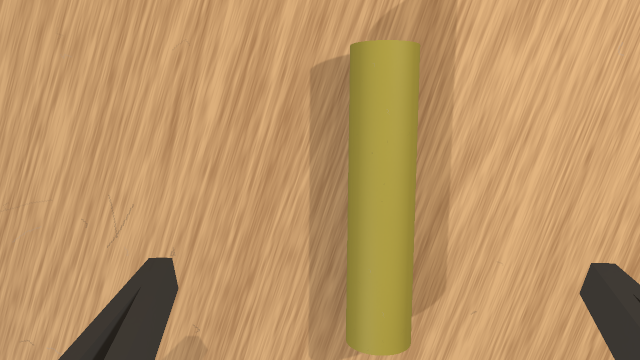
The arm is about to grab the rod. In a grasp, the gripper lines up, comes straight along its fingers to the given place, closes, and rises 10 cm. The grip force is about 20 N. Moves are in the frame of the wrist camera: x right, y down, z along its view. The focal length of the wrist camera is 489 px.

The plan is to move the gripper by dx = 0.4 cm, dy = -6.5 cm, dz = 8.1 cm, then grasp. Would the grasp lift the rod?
No

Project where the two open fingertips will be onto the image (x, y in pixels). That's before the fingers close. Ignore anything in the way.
(252, 50) and (473, 51)

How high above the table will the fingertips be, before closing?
2.5 cm

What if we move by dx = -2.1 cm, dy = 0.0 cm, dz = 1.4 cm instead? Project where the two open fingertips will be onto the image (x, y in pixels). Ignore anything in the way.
(98, 261) and (454, 265)
